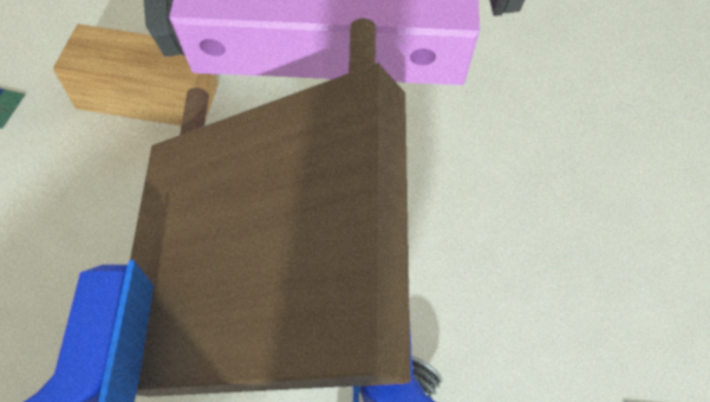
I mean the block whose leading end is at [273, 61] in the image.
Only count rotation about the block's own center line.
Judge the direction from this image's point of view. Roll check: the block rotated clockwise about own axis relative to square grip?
no
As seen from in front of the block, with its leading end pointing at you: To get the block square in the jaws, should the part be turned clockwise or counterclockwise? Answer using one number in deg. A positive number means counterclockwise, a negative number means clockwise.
32
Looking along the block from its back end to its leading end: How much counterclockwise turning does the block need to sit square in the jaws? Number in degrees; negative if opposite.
-32
